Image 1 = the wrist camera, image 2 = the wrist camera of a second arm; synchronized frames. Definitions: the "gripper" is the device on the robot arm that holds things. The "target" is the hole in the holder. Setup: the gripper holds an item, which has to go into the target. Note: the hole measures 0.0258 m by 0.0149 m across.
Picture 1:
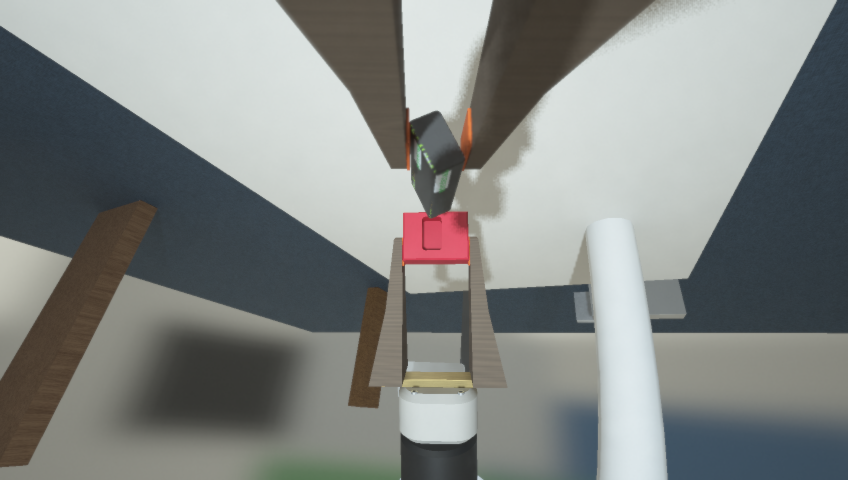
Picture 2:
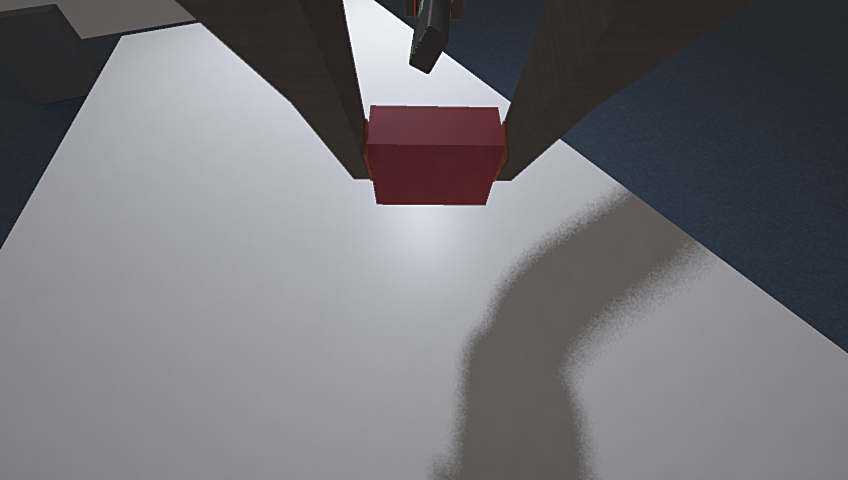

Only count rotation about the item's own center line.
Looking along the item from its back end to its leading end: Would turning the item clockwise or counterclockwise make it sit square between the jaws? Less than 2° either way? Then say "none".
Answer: clockwise
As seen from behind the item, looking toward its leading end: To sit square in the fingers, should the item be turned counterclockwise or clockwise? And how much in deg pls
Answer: 25° clockwise
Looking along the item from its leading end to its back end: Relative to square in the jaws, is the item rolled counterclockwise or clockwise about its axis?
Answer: clockwise
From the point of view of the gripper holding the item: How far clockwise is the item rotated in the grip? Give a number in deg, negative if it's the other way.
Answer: -25
